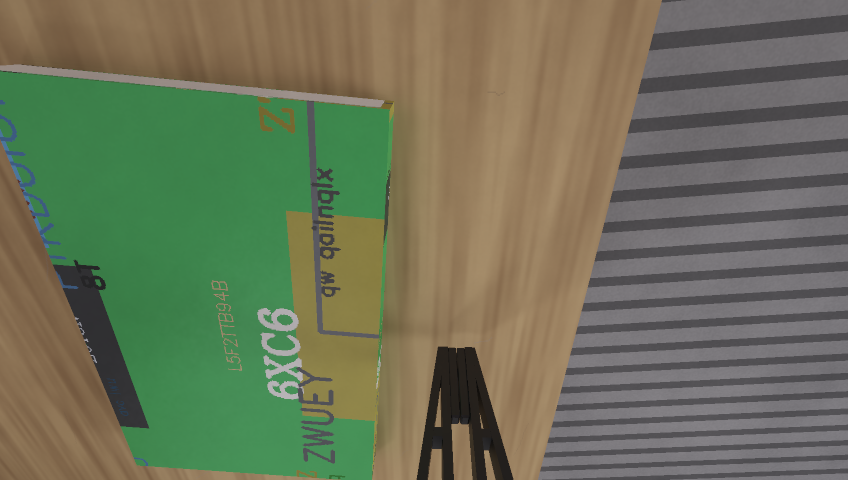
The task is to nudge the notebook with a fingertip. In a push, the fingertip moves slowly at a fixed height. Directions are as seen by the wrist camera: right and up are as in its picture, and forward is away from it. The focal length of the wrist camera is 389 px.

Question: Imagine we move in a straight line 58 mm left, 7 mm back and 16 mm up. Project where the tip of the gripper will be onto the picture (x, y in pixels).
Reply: [262, 304]

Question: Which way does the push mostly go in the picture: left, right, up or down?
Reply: left

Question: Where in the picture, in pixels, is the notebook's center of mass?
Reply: [238, 322]

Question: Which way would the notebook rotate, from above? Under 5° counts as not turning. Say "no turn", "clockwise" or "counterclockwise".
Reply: counterclockwise

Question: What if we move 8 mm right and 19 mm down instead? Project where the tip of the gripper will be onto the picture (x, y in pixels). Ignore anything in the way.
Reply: [482, 410]

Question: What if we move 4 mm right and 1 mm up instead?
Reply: [468, 347]

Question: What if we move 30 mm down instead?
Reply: [455, 445]
